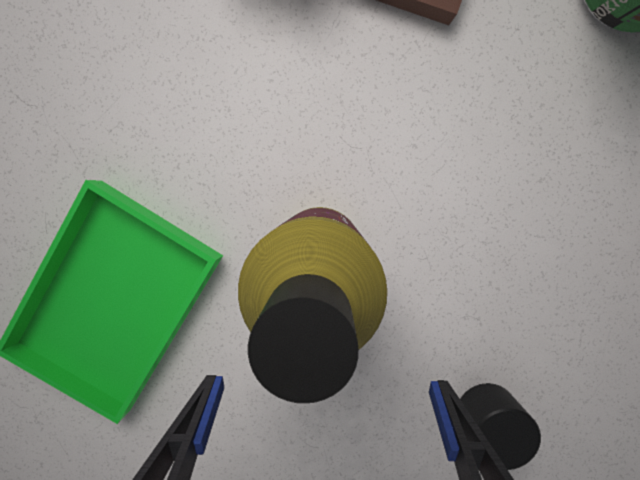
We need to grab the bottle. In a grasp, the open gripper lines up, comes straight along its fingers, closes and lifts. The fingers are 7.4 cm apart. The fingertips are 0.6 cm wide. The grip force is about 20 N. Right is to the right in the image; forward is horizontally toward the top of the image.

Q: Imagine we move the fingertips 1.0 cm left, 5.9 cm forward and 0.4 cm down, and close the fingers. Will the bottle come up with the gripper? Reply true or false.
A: false

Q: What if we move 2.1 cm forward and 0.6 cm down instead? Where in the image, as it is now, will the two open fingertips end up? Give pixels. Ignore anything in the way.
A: [226, 320] and [427, 324]

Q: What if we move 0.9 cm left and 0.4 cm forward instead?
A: [199, 370] and [404, 375]

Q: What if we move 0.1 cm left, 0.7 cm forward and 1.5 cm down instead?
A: [232, 346] and [417, 350]
